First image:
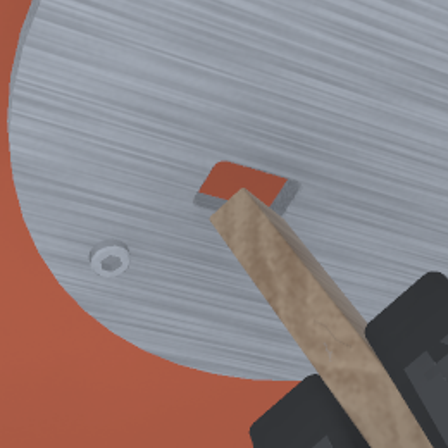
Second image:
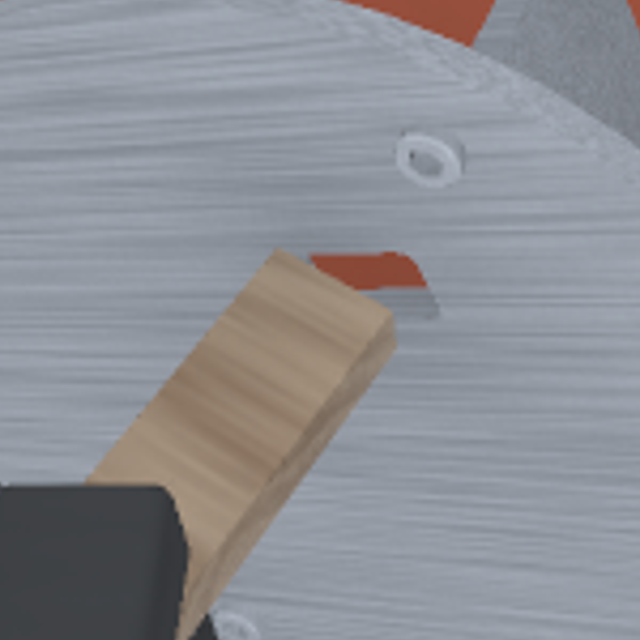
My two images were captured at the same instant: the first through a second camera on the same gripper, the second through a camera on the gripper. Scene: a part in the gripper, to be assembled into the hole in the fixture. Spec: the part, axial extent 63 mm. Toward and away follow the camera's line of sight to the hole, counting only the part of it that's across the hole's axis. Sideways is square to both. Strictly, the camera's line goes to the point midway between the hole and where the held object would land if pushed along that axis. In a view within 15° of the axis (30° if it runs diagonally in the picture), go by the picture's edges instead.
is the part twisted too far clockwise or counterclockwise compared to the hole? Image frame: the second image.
clockwise

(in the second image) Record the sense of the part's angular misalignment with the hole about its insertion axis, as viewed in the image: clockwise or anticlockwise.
clockwise

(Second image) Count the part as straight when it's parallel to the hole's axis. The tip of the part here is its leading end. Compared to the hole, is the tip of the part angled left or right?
Right.

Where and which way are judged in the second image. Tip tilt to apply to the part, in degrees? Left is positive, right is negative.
+10°

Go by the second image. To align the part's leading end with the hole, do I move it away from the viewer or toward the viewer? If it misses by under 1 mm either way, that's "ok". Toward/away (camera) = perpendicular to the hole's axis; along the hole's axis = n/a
Away

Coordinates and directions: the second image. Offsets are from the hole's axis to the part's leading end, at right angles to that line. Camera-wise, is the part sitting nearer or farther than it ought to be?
nearer

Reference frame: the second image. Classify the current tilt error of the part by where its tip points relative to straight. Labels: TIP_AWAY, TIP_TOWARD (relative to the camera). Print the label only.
TIP_TOWARD

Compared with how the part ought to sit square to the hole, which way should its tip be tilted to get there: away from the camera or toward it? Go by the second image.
Away from the camera

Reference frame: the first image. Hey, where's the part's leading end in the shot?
[247, 219]

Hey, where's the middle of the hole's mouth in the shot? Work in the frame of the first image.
[247, 194]

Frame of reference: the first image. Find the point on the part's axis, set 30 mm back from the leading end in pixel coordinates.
[401, 422]

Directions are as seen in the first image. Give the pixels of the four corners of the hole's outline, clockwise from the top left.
[218, 159], [304, 184], [275, 227], [191, 205]

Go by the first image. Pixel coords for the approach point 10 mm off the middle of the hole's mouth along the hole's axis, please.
[274, 248]

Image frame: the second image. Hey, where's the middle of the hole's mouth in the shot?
[358, 288]

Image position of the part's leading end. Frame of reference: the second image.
[336, 298]

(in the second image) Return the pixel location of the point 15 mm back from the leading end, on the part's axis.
[214, 456]

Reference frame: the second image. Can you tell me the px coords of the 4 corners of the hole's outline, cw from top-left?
[274, 256], [409, 254], [444, 321], [311, 320]

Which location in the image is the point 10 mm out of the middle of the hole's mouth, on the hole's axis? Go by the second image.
[306, 390]

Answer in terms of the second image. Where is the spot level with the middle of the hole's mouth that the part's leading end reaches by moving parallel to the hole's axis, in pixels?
[349, 272]

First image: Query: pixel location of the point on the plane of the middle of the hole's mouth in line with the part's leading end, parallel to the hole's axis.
[241, 205]

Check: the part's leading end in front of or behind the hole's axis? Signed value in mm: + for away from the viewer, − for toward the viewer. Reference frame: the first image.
+1

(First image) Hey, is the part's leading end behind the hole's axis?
Yes

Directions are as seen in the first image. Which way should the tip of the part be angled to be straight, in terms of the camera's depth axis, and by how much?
Away from the camera, 10°

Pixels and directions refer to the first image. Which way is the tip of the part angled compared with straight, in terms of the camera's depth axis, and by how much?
Toward the camera, 10°
